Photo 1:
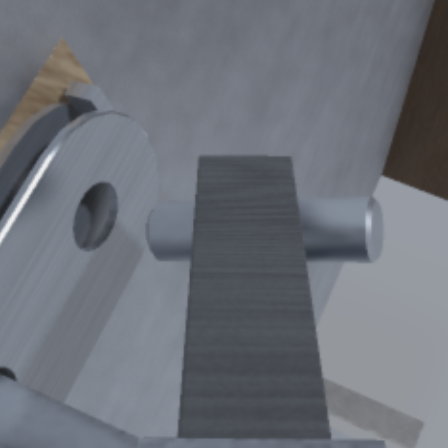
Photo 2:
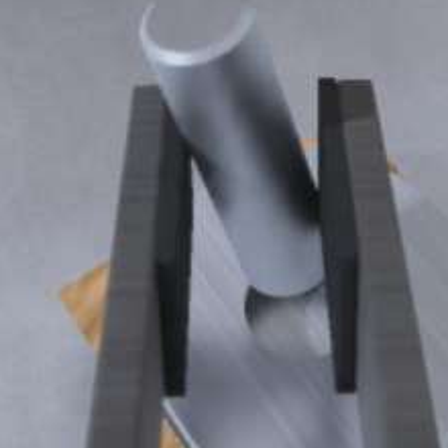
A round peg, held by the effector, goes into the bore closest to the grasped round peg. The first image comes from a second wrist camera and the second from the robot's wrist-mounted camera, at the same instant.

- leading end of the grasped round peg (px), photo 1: [158, 231]
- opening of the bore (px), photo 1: [96, 216]
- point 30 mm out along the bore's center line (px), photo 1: [244, 264]
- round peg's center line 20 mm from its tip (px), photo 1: [269, 230]
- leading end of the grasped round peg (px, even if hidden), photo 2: [290, 259]
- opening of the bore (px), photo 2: [300, 305]
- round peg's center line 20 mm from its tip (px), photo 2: [243, 141]
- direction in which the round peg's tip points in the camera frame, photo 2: [0.25, 0.63, 0.74]
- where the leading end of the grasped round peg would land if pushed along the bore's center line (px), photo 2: [288, 309]
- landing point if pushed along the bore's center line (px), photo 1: [94, 211]
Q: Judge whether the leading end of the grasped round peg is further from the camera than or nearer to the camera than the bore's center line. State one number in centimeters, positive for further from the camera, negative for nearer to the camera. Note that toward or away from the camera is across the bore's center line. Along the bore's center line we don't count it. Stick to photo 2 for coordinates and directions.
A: -0.05
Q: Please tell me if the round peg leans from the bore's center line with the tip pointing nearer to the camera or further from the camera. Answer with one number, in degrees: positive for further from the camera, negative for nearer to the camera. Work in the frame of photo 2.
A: -9
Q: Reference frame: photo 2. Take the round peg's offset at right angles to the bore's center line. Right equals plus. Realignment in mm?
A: 1.4 mm
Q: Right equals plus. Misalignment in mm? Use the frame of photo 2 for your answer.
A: -1.4 mm
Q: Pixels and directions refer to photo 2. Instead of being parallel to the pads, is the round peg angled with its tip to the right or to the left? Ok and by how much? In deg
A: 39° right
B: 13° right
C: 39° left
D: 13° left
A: B
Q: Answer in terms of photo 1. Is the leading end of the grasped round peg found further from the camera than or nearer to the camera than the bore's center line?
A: nearer
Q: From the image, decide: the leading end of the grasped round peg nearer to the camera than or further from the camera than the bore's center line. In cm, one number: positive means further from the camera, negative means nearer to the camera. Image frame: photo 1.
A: -0.12
